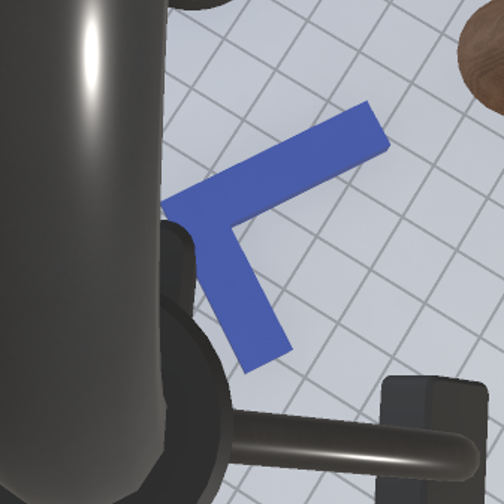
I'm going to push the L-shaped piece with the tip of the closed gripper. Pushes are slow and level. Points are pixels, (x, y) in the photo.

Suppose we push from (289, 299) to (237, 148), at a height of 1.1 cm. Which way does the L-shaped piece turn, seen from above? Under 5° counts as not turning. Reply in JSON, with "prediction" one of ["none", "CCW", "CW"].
{"prediction": "none"}
